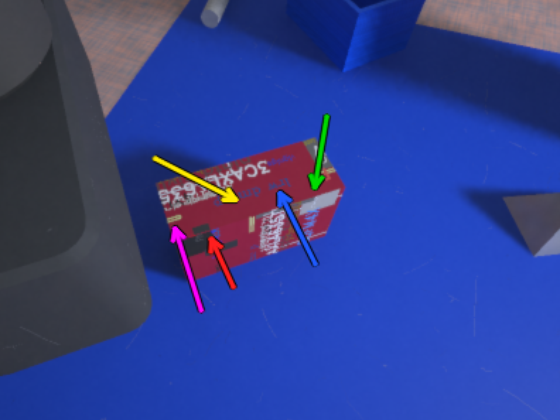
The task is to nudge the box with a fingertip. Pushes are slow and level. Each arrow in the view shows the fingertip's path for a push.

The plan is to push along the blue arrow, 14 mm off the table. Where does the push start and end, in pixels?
From [315, 264] to [279, 192]

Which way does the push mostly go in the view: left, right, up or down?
up

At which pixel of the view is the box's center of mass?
[249, 212]

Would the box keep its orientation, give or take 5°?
No
